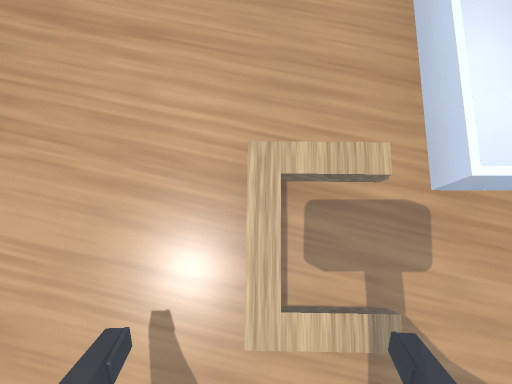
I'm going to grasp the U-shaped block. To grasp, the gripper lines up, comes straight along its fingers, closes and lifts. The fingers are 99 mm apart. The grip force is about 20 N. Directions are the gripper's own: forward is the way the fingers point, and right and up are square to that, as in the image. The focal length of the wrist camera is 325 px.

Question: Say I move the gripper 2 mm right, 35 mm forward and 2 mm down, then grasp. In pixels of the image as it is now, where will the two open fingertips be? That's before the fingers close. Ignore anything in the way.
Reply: (164, 285) and (366, 288)

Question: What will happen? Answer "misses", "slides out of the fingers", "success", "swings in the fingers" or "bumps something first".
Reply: bumps something first

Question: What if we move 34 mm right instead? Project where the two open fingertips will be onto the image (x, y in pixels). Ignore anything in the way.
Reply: (219, 337) and (479, 341)

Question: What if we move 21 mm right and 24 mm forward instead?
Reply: (196, 297) and (416, 301)

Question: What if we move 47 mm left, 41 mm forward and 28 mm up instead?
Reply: (58, 223) and (266, 226)

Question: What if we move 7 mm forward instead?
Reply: (137, 322) and (381, 326)
